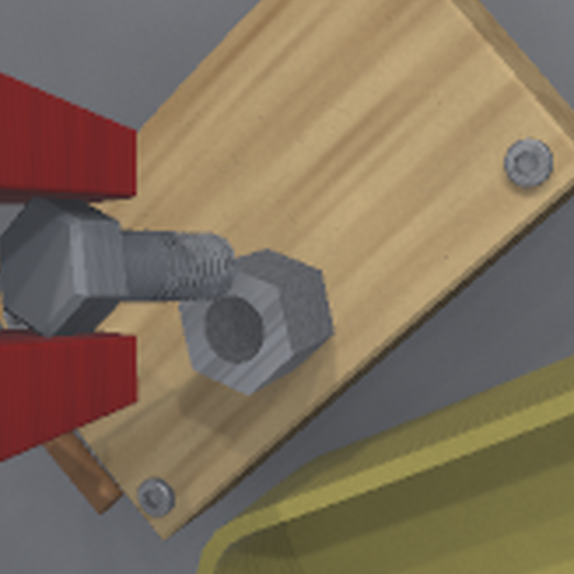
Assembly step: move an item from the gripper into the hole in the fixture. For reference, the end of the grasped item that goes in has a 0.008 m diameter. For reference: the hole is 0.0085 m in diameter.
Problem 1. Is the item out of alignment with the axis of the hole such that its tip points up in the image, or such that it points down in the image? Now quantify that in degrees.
Down, 11°
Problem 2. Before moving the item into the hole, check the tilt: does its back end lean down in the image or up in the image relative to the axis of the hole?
Up
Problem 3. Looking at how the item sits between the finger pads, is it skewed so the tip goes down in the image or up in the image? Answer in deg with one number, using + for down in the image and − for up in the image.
0
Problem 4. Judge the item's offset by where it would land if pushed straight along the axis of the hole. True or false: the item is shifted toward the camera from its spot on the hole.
True
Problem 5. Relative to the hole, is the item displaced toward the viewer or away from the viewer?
Toward the viewer
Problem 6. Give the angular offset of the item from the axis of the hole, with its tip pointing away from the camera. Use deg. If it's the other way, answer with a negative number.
-6
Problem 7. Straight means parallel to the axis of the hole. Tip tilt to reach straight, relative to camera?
6° away from the camera.
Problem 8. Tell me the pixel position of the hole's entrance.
(233, 329)
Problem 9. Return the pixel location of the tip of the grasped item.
(211, 266)
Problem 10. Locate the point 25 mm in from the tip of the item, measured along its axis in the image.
(57, 266)
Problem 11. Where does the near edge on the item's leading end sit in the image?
(236, 256)
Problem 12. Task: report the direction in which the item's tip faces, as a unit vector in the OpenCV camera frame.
[0.35, 0.00, 0.94]
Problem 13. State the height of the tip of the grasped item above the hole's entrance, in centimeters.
0.44 cm
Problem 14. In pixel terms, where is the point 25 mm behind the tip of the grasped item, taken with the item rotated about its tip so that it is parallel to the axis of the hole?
(88, 304)
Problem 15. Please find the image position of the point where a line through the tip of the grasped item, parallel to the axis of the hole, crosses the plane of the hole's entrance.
(229, 260)
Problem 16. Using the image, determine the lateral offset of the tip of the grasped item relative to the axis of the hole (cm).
0.85 cm
